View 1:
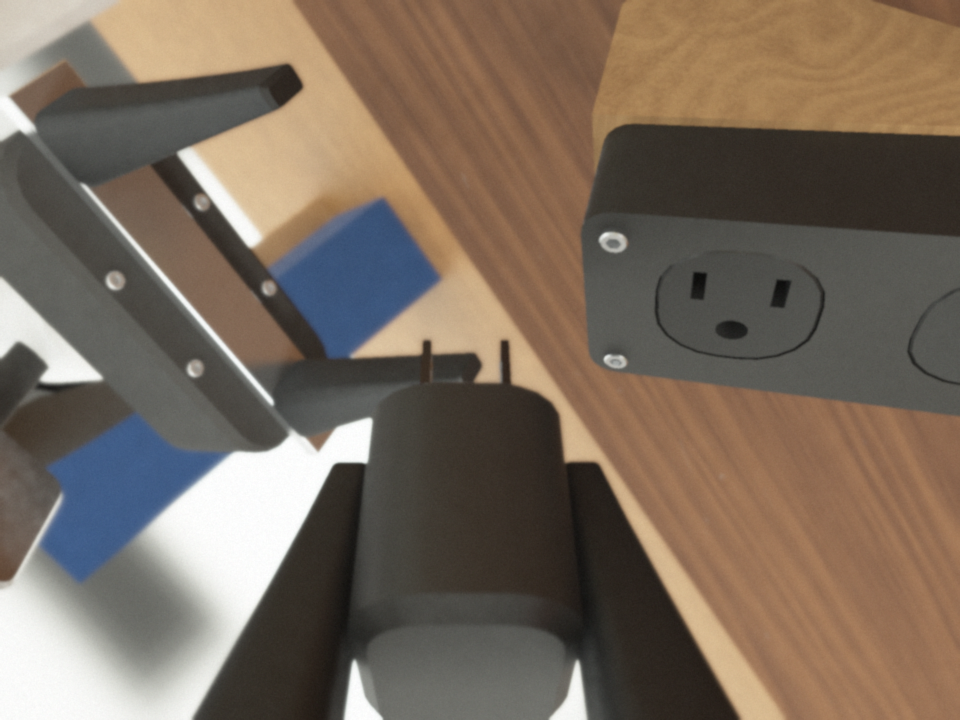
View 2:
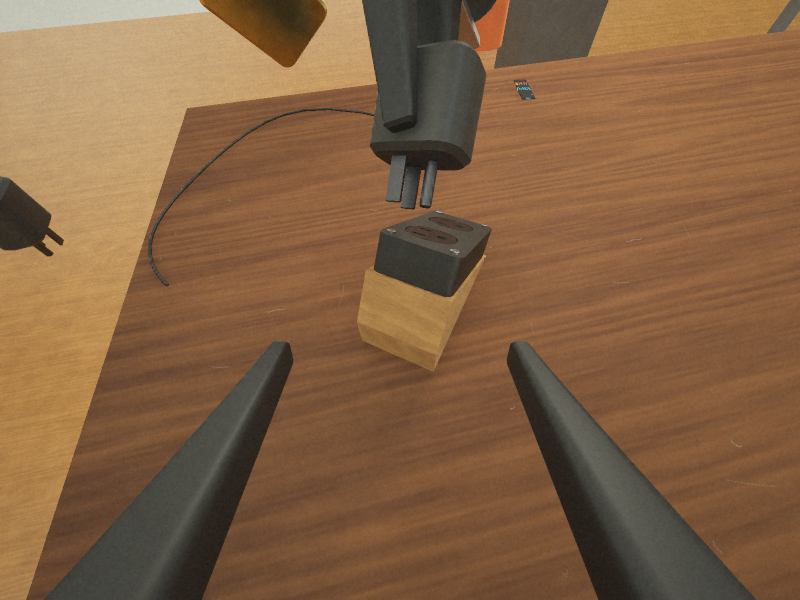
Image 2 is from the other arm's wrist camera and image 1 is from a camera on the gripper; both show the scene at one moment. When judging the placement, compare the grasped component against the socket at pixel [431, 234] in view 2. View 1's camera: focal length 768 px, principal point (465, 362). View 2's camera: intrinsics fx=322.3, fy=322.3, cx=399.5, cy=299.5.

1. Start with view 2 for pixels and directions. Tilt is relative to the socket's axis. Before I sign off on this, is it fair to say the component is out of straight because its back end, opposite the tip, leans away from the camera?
Yes
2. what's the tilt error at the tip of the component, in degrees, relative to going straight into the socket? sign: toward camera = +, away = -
+19°
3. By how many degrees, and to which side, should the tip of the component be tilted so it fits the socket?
4° to the left
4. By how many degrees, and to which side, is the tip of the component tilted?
4° to the right
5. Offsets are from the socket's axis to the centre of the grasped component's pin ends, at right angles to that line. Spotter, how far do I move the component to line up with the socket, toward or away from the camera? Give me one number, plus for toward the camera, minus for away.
-40.7 mm
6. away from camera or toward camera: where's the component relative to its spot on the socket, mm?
toward camera, 40.7 mm
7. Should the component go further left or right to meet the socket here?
right
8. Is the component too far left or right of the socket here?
left
